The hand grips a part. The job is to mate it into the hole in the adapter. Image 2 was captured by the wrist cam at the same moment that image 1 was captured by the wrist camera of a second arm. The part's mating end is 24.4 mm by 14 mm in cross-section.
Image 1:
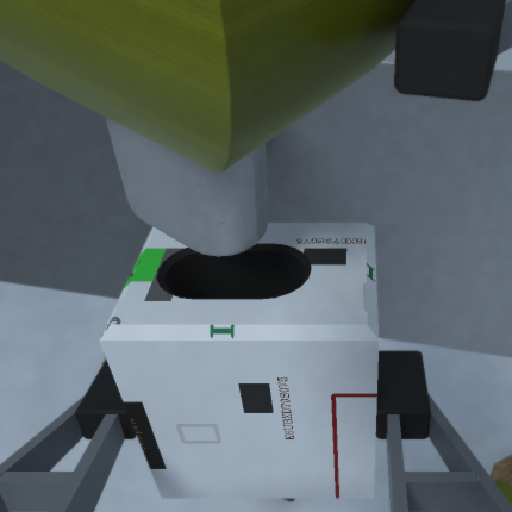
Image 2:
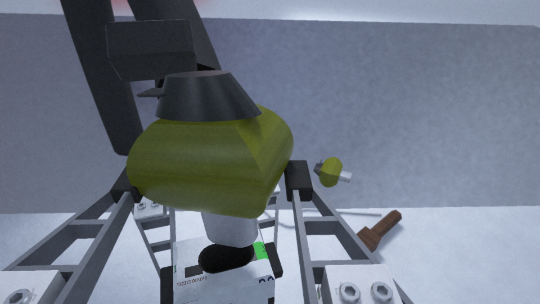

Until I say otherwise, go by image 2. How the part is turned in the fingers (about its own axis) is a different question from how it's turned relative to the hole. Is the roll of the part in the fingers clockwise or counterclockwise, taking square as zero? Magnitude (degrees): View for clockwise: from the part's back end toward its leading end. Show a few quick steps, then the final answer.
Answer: Across its leading end, its midline runs from [210, 231] to [256, 238]
Square in the fingers, that would run from [208, 237] to [257, 232]
So it's rolled about 19° clockwise
=> 19° clockwise
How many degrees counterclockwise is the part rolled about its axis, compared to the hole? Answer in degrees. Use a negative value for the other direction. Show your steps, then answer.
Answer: Across its leading end, its midline runs from [210, 231] to [256, 238]
Matched to the hole, that would run from [207, 241] to [257, 228]
So it's rolled about 34° clockwise
=> -34
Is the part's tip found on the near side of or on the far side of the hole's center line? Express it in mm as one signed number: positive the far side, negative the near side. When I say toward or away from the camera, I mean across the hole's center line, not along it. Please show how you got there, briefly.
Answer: Image 2: leading end at [232, 234], hole at [226, 255]
Image 1: leading end at [198, 213], hole at [234, 269]
Let g be the gap along the axis, d the offset away from image 2's camera, and s the offset to the right in image 2
s ≈ 3.8 mm
In image 2 it looks 8.1 mm out along the axis: 0.59 g + 0.81 d - 0.02 s = 8.1
In image 1 it looks 9.6 mm out along the axis: 0.81 g - 0.55 d + 0.19 s = 9.6
Solving: g = 11.9 mm, d = 1.4 mm
=> 1.4
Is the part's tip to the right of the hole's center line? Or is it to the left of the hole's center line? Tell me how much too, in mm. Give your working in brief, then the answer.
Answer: Leading end at [232, 234], hole at [226, 255]
Gap along the axis ≈ 11.9 mm
Pushed straight in, it lands at [234, 251]
Its miss has a component of 8.2 px right
Scale that way ≈ 2.12 px/mm
Offset = 8.2 / 2.12 = 3.9 mm
=> 3.9 mm right
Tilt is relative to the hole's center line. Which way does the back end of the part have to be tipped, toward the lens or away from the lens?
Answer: Toward the lens
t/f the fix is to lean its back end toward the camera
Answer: true
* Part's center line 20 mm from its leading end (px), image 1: [180, 97]
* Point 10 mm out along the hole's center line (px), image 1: [226, 220]
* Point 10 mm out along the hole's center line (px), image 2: [225, 241]
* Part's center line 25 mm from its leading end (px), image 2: [222, 190]
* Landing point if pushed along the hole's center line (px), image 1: [211, 273]
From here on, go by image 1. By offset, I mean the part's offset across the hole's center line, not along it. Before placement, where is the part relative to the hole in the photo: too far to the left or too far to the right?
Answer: It's too far to the left.
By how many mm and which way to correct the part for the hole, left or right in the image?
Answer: 4.1 mm right
